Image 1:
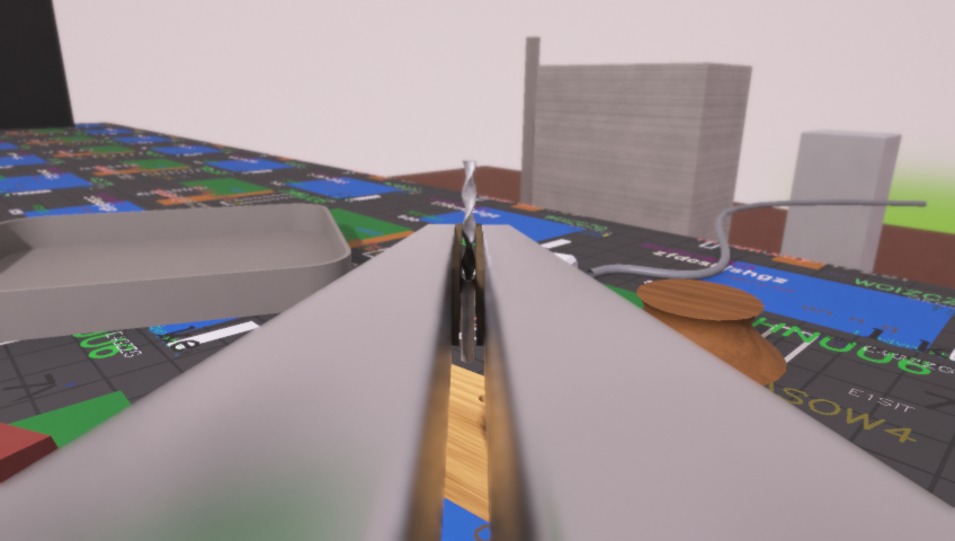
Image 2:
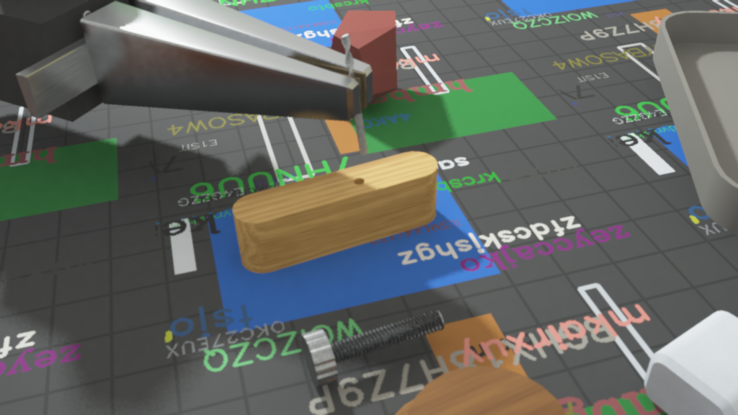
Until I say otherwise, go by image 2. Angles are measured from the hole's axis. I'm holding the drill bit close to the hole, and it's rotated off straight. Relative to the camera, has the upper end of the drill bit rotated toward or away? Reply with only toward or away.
away
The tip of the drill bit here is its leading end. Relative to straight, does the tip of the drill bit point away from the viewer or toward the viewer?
toward
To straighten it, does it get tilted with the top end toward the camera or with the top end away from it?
Top toward
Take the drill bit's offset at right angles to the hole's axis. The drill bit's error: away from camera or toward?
Away from the camera.
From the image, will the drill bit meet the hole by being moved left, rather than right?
Yes
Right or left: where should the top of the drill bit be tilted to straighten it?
right
